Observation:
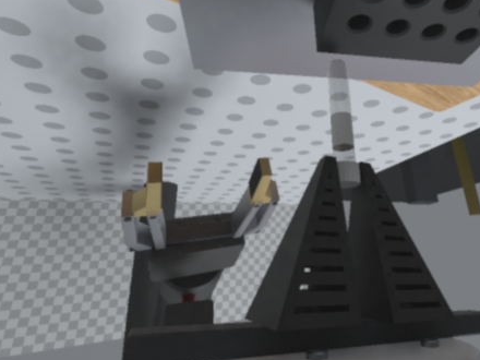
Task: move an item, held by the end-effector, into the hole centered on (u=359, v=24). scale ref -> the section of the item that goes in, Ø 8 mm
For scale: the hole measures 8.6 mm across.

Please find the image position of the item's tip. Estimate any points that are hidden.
(336, 61)

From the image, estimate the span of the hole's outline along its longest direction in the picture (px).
23

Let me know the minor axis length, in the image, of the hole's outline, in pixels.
15

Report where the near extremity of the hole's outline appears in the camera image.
(358, 16)

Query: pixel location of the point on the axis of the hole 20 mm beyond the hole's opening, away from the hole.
(366, 69)

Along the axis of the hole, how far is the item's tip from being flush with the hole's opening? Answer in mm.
4.8 mm

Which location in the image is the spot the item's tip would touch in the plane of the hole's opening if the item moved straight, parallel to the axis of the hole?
(335, 51)

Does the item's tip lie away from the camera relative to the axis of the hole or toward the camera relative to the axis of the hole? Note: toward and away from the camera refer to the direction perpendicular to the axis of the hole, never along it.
away

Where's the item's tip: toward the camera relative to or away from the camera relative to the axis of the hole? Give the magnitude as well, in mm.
14.3 mm away

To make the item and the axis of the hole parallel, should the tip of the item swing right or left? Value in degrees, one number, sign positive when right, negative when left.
-2

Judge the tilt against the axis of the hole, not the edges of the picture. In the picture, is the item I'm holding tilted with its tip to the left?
No

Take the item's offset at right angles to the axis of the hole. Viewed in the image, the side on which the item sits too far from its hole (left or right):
Left

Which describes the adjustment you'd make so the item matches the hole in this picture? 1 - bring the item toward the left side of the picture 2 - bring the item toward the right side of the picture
2

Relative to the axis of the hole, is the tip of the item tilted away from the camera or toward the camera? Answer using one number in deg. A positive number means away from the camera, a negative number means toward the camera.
1

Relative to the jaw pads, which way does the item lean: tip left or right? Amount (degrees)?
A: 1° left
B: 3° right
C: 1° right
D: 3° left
D
